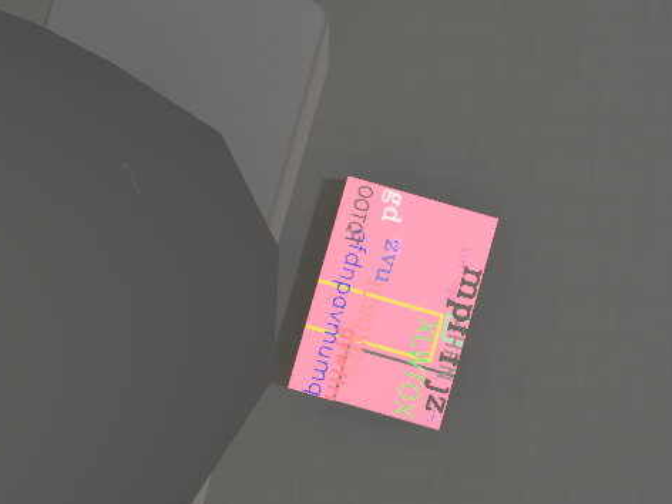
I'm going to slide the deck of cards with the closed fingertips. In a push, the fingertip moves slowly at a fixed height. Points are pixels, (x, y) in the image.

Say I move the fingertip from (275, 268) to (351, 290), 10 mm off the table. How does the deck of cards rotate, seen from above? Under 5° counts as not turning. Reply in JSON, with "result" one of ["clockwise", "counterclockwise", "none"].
{"result": "none"}
